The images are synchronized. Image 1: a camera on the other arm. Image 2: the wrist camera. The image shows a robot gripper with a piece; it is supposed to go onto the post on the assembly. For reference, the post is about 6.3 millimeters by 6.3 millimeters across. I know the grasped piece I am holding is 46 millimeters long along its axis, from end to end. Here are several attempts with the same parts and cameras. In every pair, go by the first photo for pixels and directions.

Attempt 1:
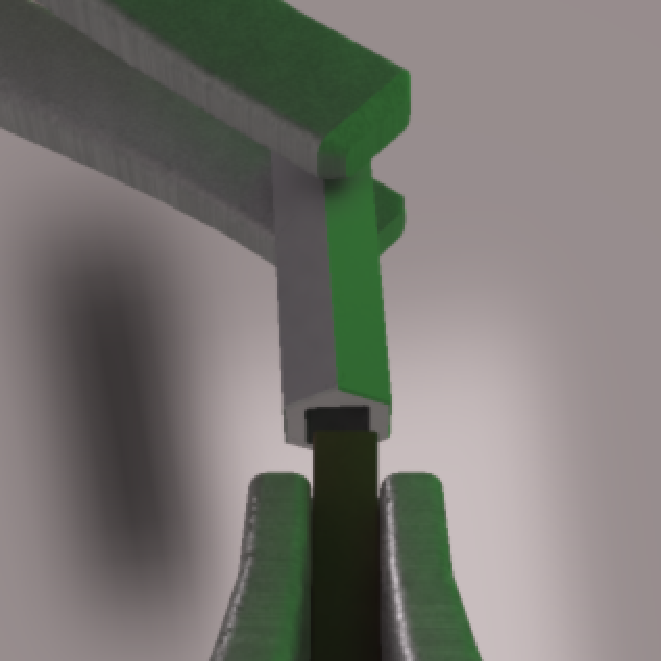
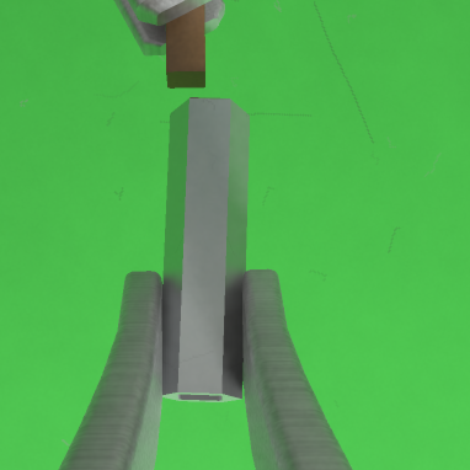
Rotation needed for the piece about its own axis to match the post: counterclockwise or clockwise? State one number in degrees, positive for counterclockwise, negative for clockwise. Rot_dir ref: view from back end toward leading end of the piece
0

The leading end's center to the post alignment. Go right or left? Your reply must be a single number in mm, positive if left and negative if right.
-0.8

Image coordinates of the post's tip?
(345, 450)

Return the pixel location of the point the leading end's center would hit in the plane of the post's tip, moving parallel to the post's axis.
(337, 472)

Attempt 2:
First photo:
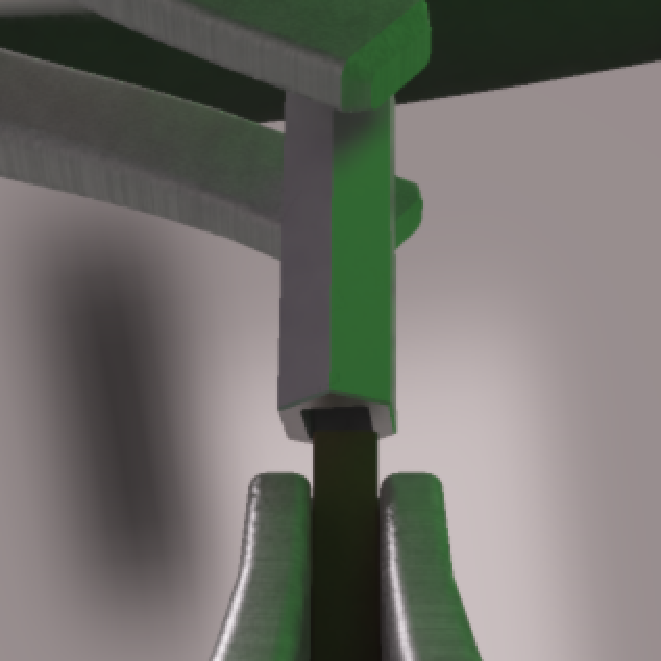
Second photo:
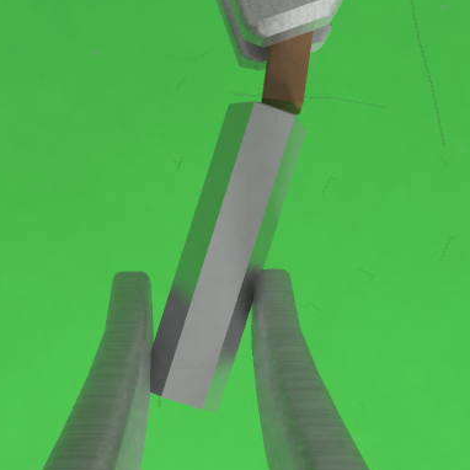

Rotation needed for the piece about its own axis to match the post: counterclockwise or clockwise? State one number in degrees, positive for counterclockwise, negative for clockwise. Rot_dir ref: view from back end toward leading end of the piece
7

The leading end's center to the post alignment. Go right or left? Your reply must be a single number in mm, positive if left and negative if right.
-0.8

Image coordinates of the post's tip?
(345, 450)

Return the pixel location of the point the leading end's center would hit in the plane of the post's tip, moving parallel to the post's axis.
(337, 439)
